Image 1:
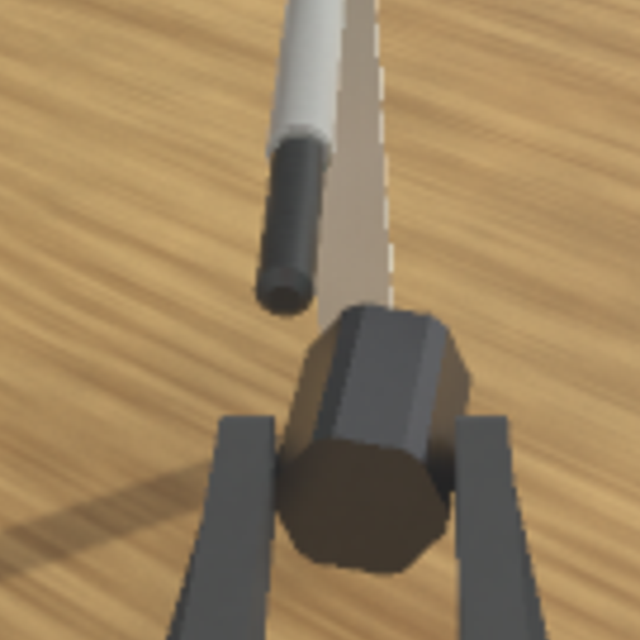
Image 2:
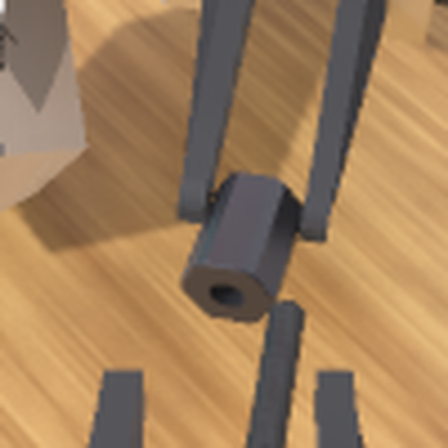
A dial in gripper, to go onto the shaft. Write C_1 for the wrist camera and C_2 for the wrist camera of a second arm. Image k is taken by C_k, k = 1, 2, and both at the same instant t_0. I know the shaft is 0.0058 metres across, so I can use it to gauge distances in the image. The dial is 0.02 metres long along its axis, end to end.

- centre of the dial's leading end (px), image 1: (388, 368)
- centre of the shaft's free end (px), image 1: (283, 299)
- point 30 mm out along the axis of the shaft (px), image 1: (261, 507)
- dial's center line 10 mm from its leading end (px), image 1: (374, 436)
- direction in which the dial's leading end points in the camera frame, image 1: [0.12, -0.51, 0.85]
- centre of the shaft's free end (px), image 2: (288, 305)
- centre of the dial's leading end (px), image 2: (227, 295)
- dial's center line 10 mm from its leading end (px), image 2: (244, 247)
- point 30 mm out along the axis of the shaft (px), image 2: (313, 156)
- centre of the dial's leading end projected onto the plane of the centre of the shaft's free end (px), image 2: (223, 313)
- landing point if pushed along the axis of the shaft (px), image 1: (389, 346)
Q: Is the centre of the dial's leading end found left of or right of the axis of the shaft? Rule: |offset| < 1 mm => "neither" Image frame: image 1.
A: right
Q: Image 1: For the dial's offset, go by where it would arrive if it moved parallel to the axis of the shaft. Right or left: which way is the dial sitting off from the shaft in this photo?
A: right
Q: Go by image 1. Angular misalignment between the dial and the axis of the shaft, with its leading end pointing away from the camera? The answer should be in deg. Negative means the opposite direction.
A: -2
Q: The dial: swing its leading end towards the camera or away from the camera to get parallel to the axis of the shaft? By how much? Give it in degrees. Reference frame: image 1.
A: 2° away
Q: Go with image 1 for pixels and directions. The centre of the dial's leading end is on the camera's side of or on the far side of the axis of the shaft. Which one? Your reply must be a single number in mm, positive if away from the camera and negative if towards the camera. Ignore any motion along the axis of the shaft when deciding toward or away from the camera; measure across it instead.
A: +4.7
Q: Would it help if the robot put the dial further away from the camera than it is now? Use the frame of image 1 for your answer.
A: No
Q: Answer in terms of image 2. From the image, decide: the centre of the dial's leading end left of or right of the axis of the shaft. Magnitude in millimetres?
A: 9.8 mm left
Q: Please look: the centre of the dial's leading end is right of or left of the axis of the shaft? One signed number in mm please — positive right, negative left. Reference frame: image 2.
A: -9.8
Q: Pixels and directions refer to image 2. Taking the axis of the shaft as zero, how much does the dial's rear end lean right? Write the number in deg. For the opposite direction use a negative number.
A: +7
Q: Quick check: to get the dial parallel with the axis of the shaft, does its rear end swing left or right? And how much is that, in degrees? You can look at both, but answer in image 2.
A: 7° left
